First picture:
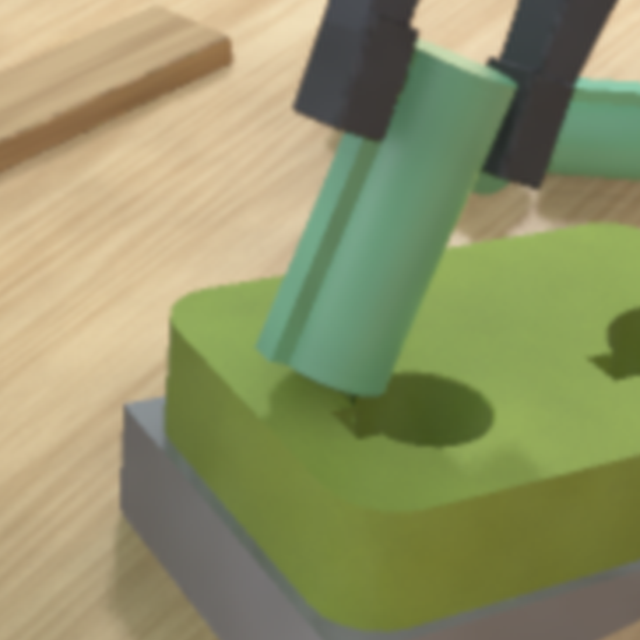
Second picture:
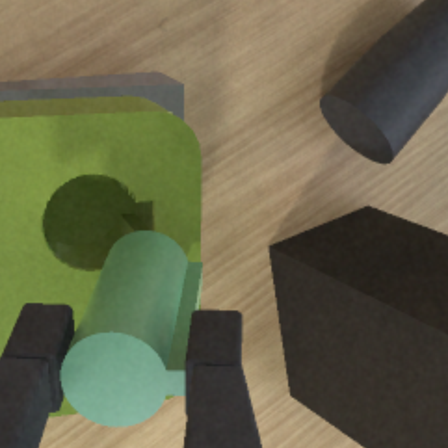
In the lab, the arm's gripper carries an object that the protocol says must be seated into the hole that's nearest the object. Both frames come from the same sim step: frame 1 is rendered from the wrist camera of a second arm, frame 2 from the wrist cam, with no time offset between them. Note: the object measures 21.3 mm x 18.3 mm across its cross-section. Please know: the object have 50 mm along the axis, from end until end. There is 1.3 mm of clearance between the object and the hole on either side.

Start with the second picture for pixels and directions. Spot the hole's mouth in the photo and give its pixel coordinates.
(92, 222)
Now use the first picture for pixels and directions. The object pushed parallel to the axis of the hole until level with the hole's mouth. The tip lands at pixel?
(325, 387)
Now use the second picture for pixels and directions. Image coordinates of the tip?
(147, 270)
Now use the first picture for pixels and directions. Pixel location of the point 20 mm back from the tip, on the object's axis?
(379, 246)
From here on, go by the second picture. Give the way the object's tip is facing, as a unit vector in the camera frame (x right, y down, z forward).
[0.05, -0.44, 0.90]
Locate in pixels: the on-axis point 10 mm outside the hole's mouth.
(102, 236)
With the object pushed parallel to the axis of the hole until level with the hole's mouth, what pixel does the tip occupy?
(143, 265)
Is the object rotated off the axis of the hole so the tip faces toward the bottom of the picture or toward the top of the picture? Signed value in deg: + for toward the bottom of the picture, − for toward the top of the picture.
-2
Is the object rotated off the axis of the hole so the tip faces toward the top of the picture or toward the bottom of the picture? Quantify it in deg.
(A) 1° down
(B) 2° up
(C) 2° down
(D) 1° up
B
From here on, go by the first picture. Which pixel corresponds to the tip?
(327, 367)
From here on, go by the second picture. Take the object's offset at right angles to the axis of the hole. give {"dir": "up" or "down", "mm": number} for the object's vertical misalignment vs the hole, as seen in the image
{"dir": "down", "mm": 11}
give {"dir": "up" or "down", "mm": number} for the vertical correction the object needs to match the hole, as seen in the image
{"dir": "up", "mm": 11}
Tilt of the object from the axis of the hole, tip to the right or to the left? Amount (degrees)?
21° right
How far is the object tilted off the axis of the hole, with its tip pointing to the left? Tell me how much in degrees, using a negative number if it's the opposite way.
-21
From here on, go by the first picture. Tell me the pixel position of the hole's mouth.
(424, 408)
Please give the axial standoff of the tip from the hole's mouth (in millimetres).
3
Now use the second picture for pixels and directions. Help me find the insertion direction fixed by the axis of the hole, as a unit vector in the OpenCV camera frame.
[-0.31, -0.38, 0.87]
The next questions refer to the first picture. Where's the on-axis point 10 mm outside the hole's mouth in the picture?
(432, 350)
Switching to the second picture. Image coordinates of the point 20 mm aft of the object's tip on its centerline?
(136, 308)
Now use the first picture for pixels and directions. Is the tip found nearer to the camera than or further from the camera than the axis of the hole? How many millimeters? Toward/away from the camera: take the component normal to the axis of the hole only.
3 mm further
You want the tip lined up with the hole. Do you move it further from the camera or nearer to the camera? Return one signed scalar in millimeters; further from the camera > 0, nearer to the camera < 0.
-3
